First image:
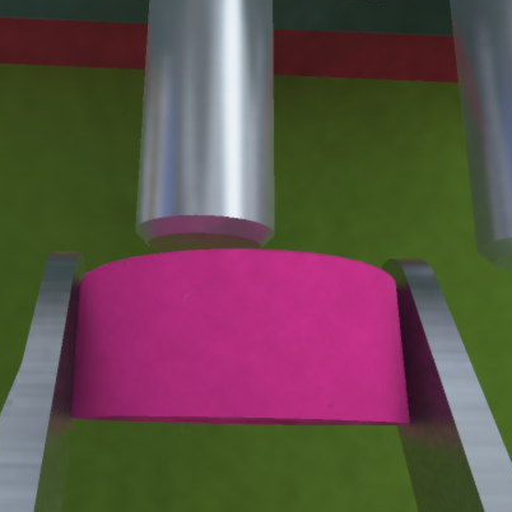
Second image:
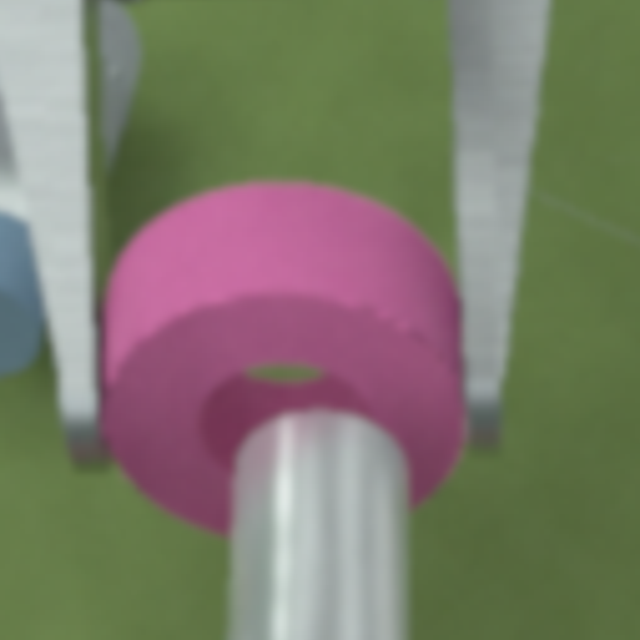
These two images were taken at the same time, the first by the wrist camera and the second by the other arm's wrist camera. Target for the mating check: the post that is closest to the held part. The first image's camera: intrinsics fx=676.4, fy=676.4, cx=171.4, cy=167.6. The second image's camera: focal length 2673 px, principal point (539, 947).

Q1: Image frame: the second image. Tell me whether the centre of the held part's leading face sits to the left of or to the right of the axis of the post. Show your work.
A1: Leading end at (285, 427), post at (322, 462)
Gap along the axis ≈ 5.0 mm
Pushed straight on, it lands at (284, 462)
Its miss has a component of 37.6 px to the left
Scale that way ≈ 9.86 px/mm
Offset = 37.6 / 9.86 = 3.8 mm
Final answer: Left
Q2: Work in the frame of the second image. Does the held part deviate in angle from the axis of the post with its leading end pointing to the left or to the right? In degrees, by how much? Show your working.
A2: Leading end at (285, 427)
10 mm back along its center line: (285, 356)
If it were straight, that would be at (288, 359)
The difference has a component of 2.5 px to the left
At about 9.58 px/mm, that's 2.5 / 9.58 = 0.3 mm
Its tail end leans asin(0.3 / 10) = 2° that way, so its leading end points to the right
Final answer: 2° right
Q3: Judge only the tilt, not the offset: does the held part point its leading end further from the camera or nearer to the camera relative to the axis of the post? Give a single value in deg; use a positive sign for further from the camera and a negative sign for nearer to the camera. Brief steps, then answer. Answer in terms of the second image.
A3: Leading end at (285, 427)
10 mm back along its center line: (285, 356)
If it were straight, that would be at (288, 359)
The difference has a component of 2.7 px nearer to the camera
At about 7.11 px/mm, that's 2.7 / 7.11 = 0.4 mm
Its tail end leans asin(0.4 / 10) = 2° that way, so its leading end points further from the camera
Final answer: +2
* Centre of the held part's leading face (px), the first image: (234, 287)
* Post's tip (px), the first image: (204, 246)
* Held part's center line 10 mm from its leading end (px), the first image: (235, 372)
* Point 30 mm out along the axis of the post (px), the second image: (326, 262)
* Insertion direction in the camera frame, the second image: [0.03, 0.82, -0.57]
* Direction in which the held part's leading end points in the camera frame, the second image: [0.05, 0.85, -0.53]
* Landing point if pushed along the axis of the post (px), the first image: (234, 247)
